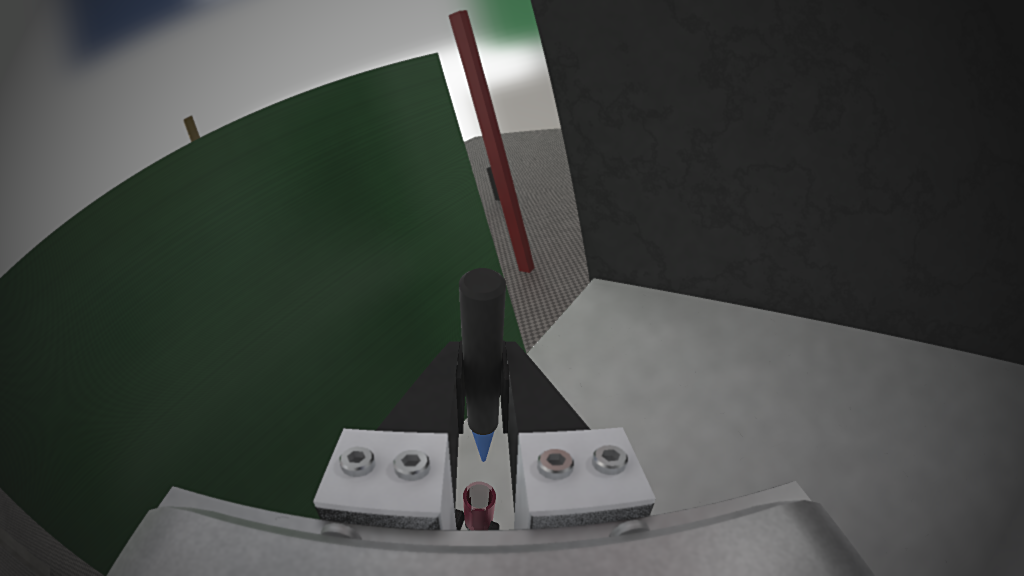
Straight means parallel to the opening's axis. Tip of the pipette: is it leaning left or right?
Right.

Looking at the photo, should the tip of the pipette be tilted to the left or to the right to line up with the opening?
To the left.

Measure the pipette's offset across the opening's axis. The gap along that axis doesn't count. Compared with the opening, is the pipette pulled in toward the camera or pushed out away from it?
Pushed out

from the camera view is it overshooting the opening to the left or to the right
to the right

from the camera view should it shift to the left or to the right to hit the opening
to the left

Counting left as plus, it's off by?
-1 mm

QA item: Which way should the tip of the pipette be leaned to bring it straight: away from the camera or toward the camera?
The tip should be leaned 3° toward the camera.
